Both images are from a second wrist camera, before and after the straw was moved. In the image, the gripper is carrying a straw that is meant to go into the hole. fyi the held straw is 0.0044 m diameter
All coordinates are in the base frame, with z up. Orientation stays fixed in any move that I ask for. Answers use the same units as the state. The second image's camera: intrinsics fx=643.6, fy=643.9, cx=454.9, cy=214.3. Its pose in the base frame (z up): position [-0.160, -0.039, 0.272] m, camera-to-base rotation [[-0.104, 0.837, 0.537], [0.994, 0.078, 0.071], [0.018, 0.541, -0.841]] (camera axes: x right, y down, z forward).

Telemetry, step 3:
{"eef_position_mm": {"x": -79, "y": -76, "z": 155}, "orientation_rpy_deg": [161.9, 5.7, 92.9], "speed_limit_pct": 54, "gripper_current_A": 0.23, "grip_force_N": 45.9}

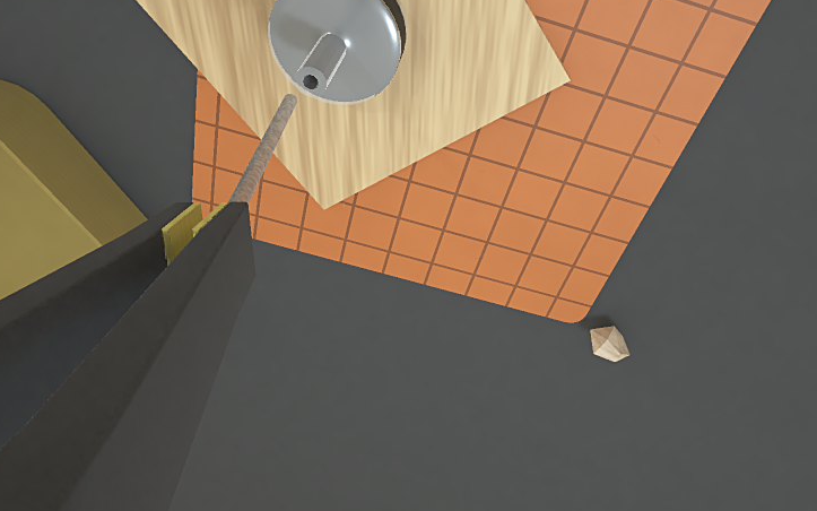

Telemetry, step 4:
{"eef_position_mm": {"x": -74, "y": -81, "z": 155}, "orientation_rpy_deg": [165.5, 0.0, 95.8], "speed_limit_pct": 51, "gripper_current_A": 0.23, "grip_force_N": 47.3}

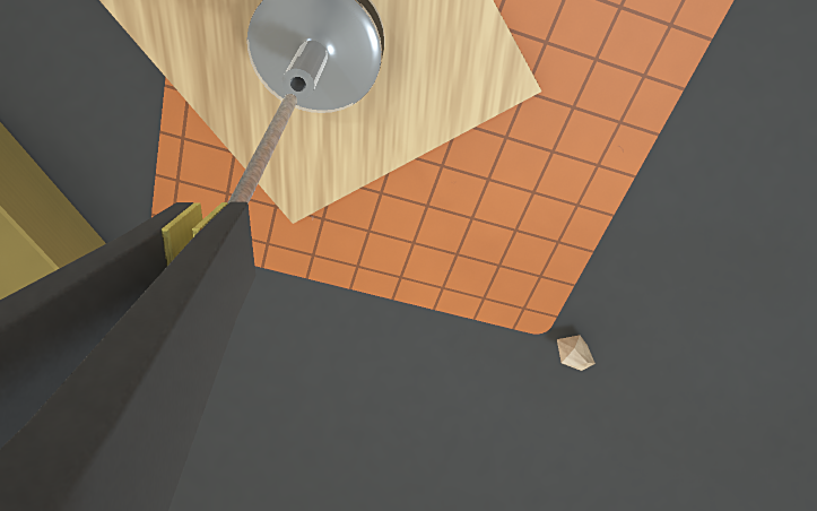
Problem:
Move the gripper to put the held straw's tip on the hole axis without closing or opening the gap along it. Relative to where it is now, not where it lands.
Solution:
{"x": 0, "y": 0, "z": 0}
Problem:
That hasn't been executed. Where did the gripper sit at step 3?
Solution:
{"x": -79, "y": -76, "z": 155}
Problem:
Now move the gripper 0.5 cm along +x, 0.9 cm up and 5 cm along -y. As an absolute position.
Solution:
{"x": -69, "y": -131, "z": 164}
